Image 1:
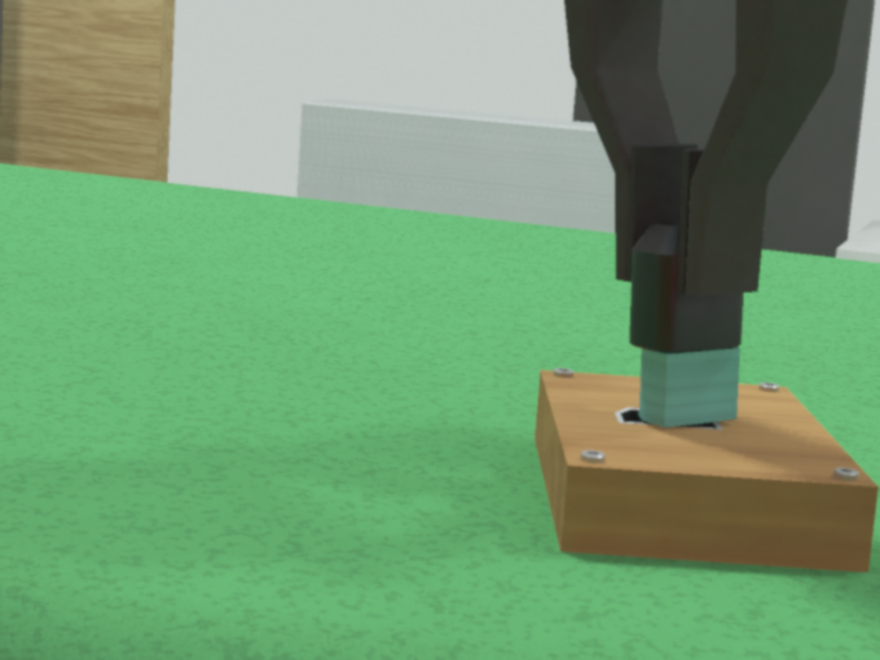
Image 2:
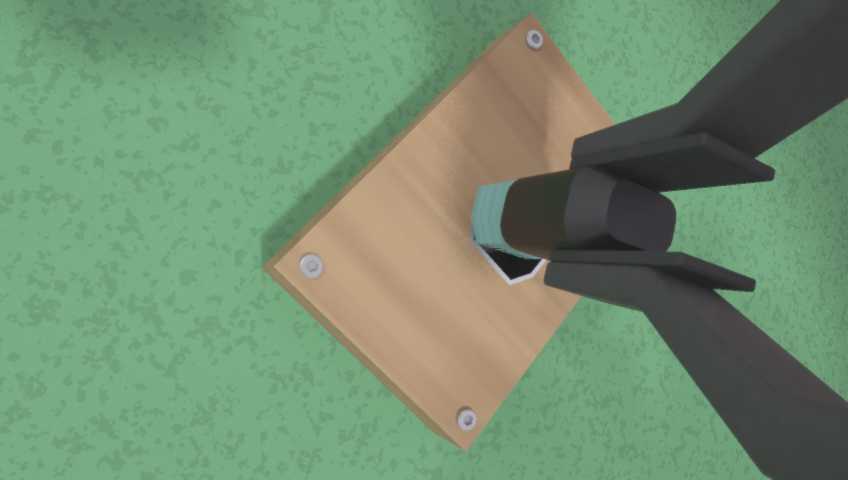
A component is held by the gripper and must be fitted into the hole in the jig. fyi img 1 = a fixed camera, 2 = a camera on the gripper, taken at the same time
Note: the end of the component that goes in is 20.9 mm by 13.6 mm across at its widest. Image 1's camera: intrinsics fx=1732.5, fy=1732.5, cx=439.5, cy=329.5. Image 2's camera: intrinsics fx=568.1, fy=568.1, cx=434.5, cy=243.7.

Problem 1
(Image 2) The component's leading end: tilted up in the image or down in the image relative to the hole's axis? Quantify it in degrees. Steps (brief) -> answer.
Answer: Leading end at x=506, y=225
30 mm back along its center line: x=587, y=220
If it were straight, that would be at x=584, y=212
The difference has a component of 8.3 px down in the image
At about 4.87 px/mm, that's 8.3 / 4.87 = 1.7 mm
Its rear end leans asin(1.7 / 30) = 3° that way, so its leading end points up in the image
=> 3 deg up
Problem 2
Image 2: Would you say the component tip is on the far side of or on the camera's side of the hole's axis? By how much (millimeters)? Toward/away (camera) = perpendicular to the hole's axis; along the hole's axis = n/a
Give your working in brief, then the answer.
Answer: Image 2: leading end at x=506, y=225, hole at x=508, y=240
Image 1: leading end at x=682, y=418, hole at x=666, y=418
Let g be the gap along the axis, d the offset away from image 2's camera, and s the offset downward in image 2
s ≈ -3.9 mm
In image 2 it looks -0.1 mm out along the axis: 0.54 g + 0.84 d + 0.02 s = -0.1
In image 1 it looks 0.4 mm out along the axis: 0.98 g - 0.19 d + 0.11 s = 0.4
Solving: g = 0.7 mm, d = -0.5 mm
=> 0.5 mm to the camera's side
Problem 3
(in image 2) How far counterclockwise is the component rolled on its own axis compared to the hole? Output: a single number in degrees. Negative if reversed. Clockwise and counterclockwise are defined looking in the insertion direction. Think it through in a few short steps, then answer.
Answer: Across its leading end, its midline runs from x=500, y=251 to x=512, y=199
Matched to the hole, that would run from x=490, y=243 to x=522, y=206
So it's rolled about 30° counterclockwise
=> 30
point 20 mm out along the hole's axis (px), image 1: x=674, y=333
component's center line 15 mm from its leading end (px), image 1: x=684, y=353
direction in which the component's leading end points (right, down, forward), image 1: [-0.02, 0.99, 0.16]
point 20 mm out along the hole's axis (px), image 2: x=556, y=234
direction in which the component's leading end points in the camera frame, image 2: [-0.44, 0.00, 0.90]
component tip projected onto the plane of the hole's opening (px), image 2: x=505, y=225
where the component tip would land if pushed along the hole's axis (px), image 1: x=682, y=421
